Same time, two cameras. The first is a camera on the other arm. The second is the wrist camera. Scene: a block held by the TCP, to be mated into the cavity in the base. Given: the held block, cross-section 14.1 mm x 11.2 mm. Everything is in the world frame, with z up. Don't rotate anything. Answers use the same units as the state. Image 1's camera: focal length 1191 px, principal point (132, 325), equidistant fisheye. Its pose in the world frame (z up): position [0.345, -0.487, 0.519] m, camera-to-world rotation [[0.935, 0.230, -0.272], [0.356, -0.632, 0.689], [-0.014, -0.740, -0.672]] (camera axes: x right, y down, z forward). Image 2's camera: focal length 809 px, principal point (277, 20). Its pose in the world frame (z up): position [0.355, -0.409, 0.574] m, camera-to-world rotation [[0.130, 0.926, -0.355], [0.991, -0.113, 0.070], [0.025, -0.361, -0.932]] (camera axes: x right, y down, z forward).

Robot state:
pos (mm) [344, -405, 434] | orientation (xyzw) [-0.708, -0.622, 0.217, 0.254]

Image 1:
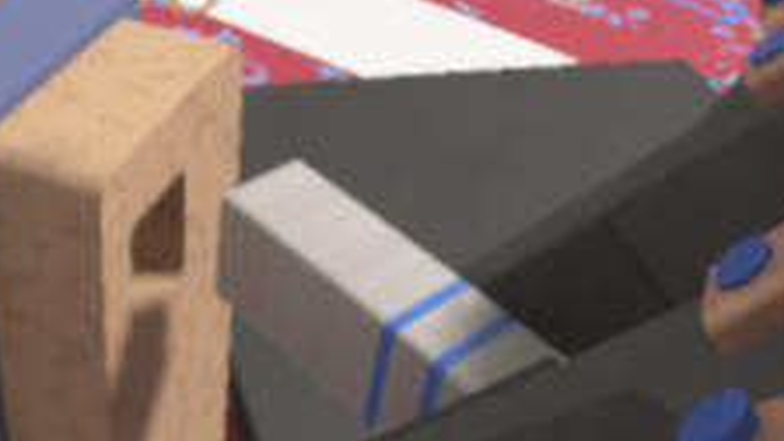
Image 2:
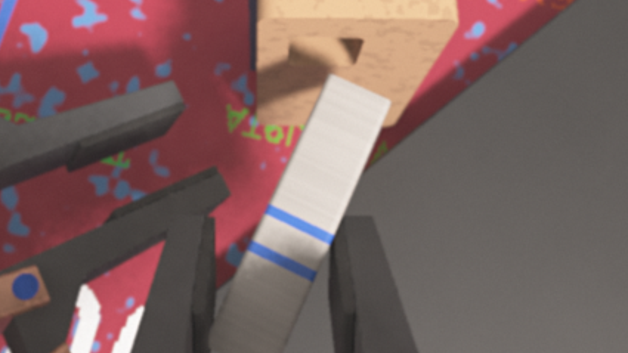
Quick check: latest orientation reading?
[-0.708, -0.622, 0.217, 0.254]
